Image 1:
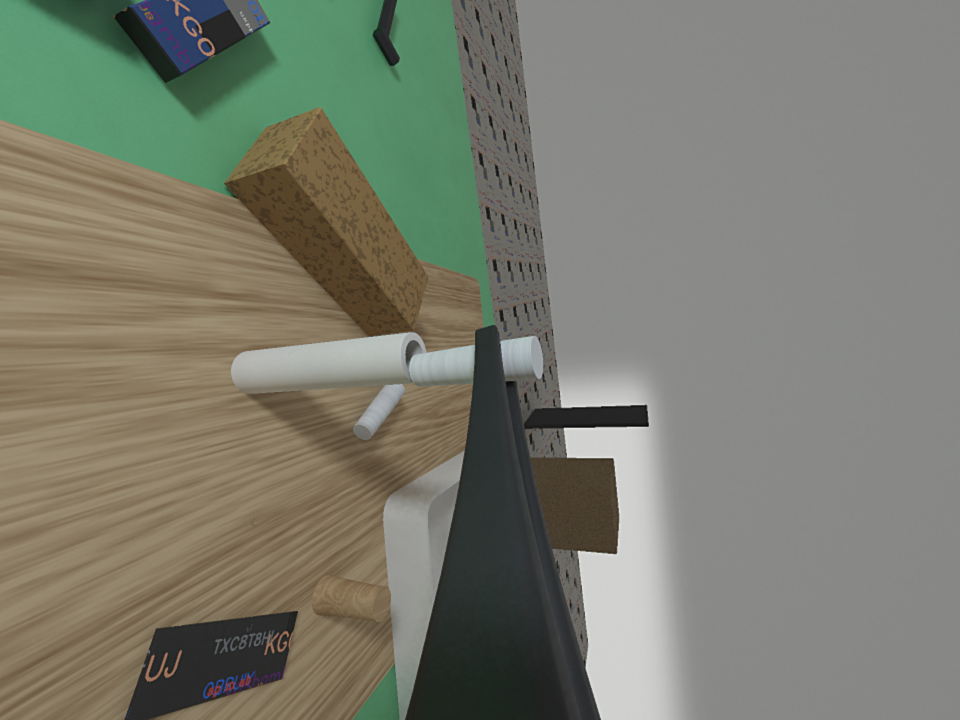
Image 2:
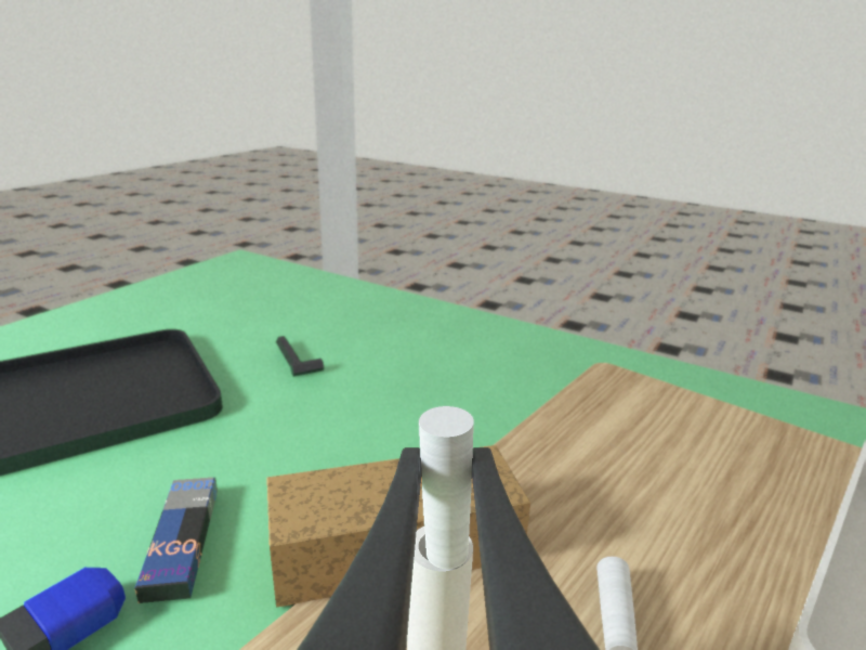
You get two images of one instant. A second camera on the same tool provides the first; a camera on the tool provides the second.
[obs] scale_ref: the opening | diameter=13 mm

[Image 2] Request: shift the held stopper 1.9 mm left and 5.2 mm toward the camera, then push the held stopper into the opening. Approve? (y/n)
No. That move goes the wrong way. Tilt the held stopper's tail end 2 degrees right, pivoting on its tip. Move the held stopper 1.9 mm left and 5.2 mm away from the camera. Then slide it straight in.
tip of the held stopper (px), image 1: (418, 370)
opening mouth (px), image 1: (414, 357)
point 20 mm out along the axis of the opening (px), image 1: (465, 353)
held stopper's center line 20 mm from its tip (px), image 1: (470, 364)
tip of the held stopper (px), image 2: (447, 553)
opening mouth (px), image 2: (440, 546)
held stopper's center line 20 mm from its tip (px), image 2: (446, 495)
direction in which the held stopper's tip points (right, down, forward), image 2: [0.01, 0.91, 0.42]
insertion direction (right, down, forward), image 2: [-0.03, 0.91, 0.42]
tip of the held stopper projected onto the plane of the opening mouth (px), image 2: (446, 560)
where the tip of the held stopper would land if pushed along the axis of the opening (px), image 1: (411, 371)
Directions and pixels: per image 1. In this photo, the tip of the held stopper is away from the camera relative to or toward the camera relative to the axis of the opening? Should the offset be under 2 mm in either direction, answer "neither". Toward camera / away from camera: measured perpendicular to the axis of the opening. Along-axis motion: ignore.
toward
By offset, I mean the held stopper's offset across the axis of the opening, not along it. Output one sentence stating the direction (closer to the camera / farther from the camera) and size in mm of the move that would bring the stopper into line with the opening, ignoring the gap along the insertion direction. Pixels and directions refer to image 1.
Move it 3.0 mm farther from the camera.
